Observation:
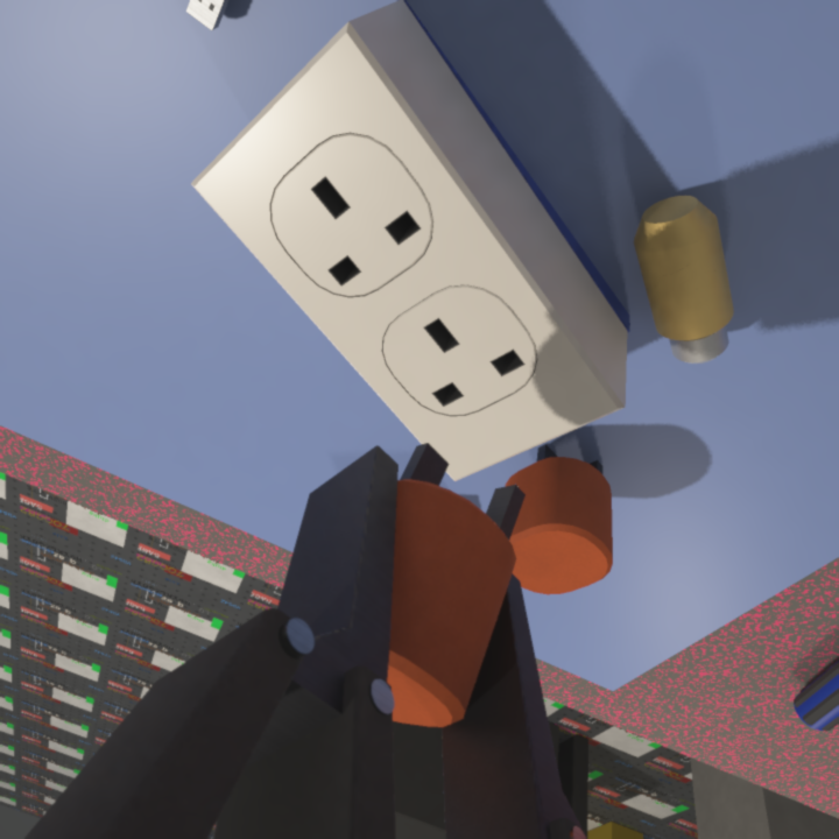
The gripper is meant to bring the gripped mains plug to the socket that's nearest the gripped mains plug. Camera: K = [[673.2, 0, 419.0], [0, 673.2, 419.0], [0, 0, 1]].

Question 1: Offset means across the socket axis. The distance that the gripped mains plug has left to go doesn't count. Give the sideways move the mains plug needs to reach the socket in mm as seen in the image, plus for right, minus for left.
-9.5 mm

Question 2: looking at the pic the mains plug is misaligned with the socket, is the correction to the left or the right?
to the left

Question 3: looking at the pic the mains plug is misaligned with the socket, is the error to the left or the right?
to the right

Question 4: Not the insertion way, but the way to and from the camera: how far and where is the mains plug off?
4.1 mm too far from the camera

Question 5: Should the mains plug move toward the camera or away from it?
toward

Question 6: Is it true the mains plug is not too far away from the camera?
No

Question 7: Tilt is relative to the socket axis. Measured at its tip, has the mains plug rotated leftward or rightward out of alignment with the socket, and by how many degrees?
Rightward, 4.4°

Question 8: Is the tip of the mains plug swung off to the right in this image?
Yes.

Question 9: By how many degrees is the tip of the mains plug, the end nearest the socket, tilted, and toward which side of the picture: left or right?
4.4° to the right

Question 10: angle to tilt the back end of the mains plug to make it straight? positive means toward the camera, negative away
+14.0°
